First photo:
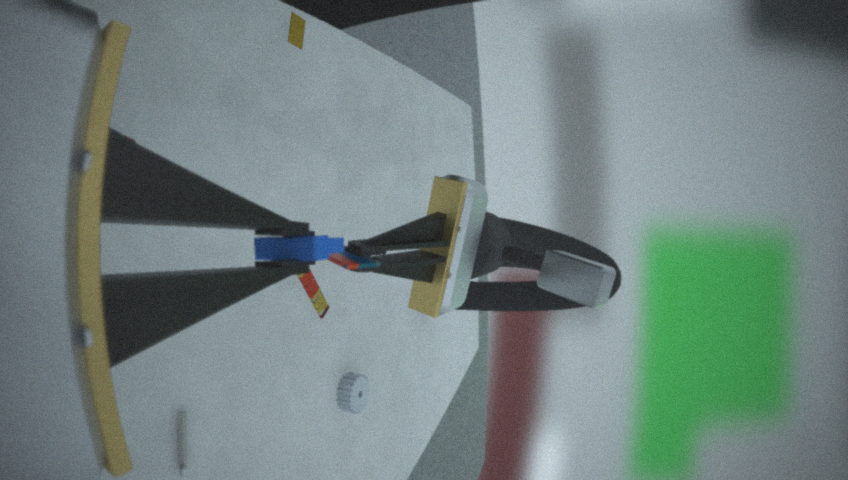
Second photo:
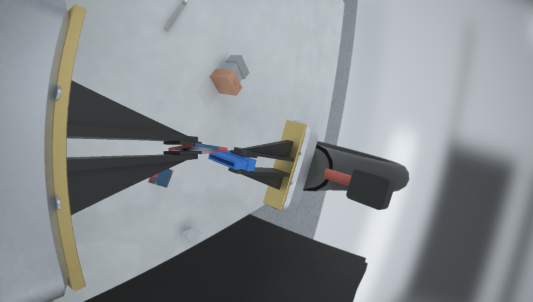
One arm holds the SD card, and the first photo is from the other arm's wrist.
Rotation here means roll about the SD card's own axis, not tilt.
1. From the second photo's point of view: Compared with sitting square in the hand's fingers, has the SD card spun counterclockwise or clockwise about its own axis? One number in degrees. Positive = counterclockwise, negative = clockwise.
7
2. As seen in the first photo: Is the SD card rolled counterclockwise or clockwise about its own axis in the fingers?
Clockwise
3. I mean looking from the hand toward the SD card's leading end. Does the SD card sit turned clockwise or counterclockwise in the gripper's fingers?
Counterclockwise
